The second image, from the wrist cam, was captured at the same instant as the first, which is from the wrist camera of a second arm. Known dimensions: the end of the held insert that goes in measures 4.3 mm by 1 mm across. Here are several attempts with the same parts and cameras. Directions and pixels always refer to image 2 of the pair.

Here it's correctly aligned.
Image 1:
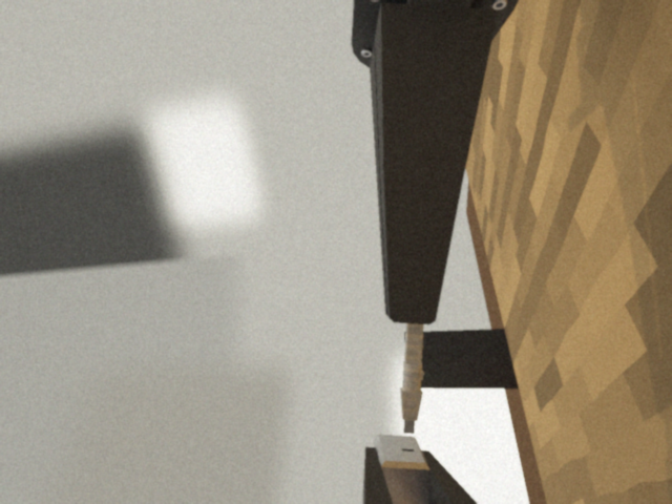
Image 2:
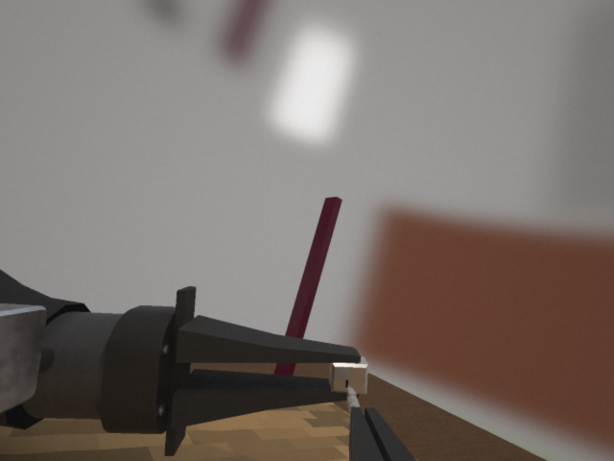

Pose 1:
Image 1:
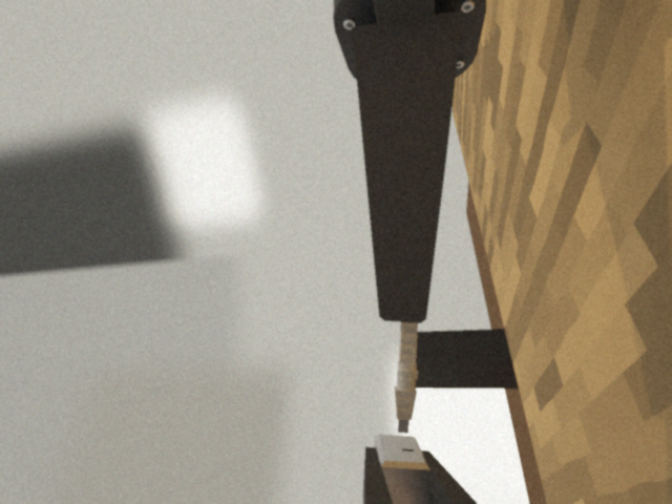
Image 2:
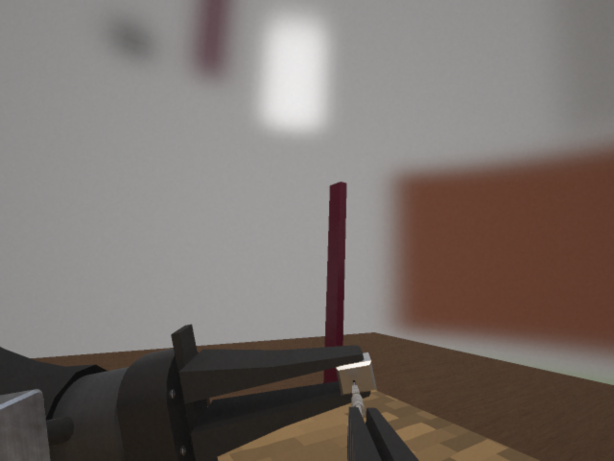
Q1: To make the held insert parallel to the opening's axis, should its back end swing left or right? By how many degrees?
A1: 0°
